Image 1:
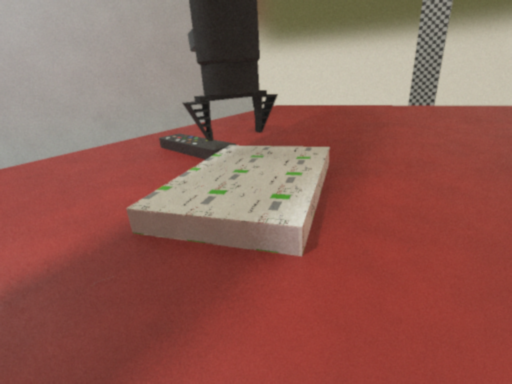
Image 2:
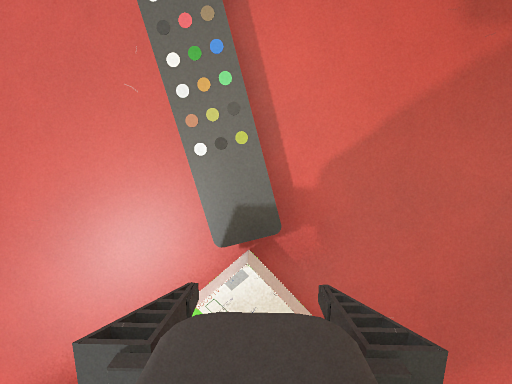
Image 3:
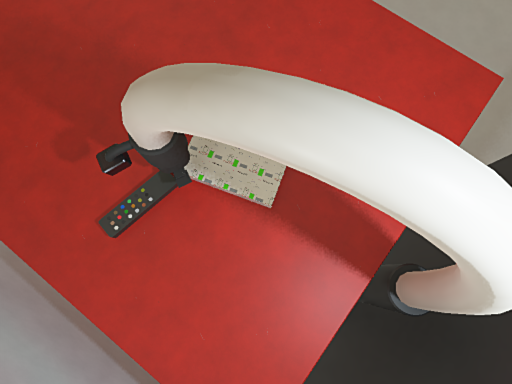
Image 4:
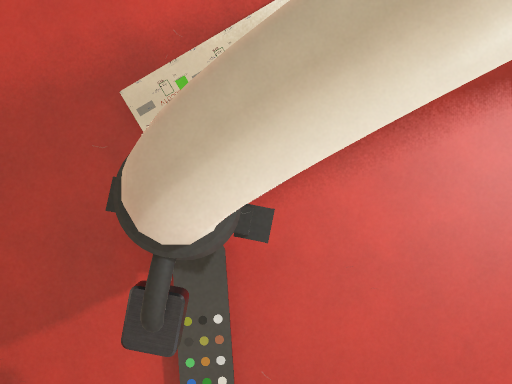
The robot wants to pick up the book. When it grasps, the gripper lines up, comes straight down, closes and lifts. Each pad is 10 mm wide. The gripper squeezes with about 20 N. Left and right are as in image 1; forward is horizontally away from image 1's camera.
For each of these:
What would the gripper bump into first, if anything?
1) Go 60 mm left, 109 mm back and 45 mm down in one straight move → The book
